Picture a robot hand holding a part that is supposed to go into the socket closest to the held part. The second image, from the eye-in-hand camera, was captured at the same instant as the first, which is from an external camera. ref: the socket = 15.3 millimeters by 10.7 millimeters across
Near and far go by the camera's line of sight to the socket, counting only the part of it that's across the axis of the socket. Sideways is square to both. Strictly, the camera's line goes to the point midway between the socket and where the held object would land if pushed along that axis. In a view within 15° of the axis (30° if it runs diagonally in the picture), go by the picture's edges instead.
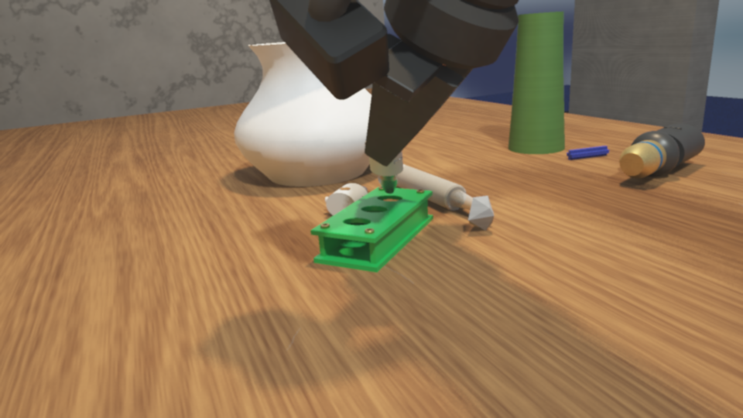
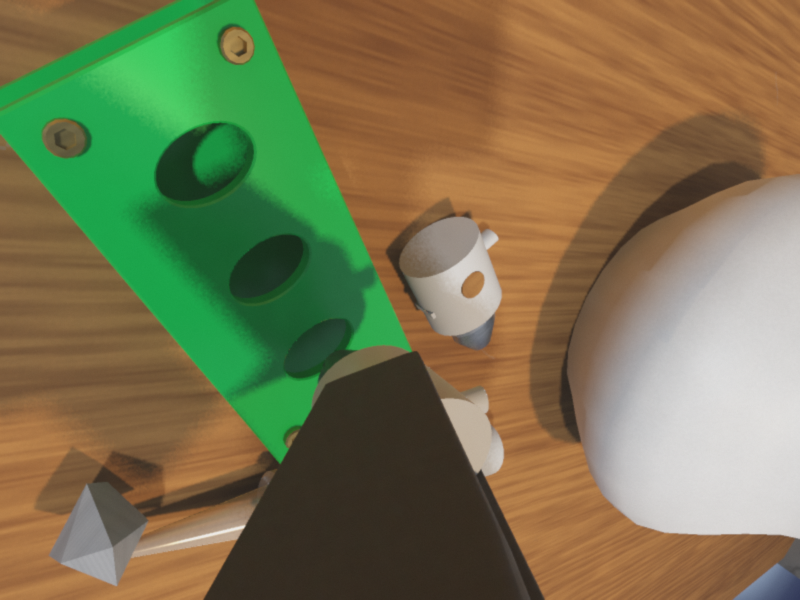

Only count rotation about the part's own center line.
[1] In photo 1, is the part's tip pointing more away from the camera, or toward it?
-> Away

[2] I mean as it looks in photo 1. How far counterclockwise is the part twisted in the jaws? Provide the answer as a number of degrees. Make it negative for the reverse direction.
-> -21

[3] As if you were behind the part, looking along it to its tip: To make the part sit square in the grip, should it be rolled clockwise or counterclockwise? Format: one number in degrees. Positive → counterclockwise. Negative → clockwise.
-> 21

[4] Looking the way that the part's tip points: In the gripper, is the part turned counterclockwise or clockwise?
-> Clockwise
